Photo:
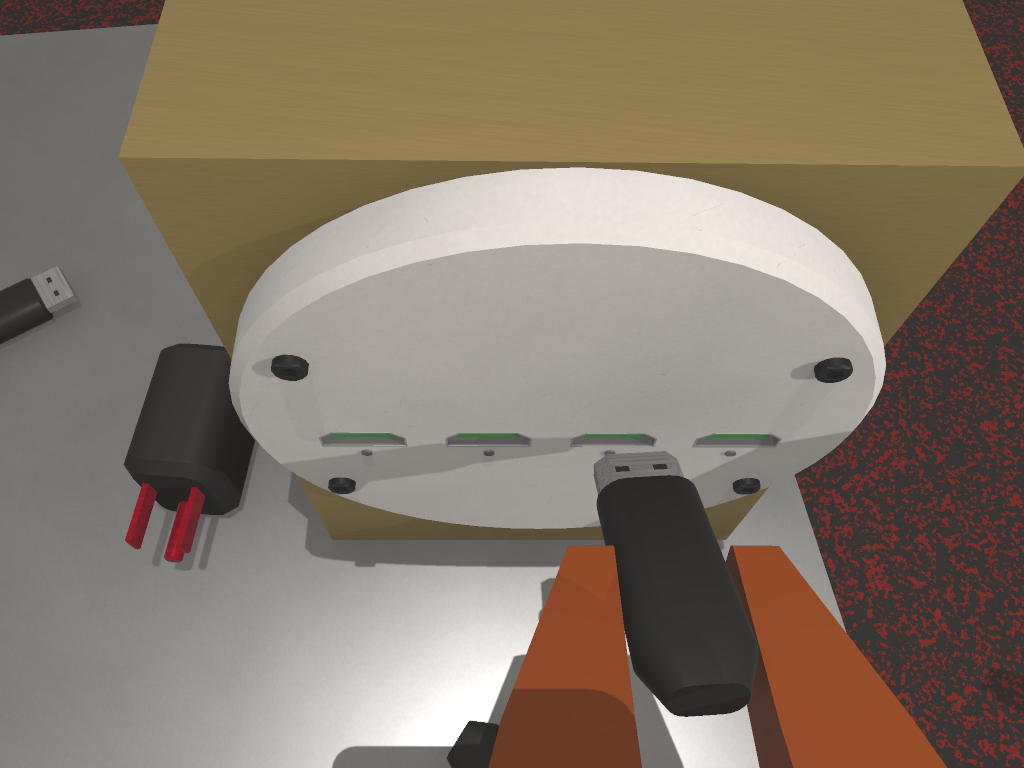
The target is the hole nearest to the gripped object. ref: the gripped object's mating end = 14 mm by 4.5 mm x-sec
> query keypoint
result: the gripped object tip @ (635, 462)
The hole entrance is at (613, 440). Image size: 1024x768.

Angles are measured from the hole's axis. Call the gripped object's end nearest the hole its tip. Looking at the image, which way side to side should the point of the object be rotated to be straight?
Right
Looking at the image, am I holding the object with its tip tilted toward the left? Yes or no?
Yes
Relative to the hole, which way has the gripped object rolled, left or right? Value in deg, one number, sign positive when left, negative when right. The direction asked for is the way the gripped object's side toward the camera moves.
1
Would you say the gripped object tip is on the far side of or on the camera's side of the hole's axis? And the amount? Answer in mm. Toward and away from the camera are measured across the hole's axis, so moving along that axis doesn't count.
Camera's side, 6.1 mm
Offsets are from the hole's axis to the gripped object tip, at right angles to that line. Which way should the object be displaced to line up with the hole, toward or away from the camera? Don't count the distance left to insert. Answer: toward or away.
away
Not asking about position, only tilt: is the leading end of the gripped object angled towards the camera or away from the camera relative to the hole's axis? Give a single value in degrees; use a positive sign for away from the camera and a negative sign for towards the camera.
28
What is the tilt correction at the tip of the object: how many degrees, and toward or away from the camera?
28° toward the camera
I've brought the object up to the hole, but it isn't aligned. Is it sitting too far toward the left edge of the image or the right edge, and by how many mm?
The right edge, 3.4 mm
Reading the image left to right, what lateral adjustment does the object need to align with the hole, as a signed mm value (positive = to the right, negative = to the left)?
-3.4 mm
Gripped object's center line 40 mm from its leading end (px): (695, 658)
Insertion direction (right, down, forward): [-0.01, -0.88, 0.48]
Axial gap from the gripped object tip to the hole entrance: 7.1 mm
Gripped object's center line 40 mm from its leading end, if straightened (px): (657, 718)
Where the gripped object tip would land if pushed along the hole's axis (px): (632, 424)
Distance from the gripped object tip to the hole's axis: 7.0 mm
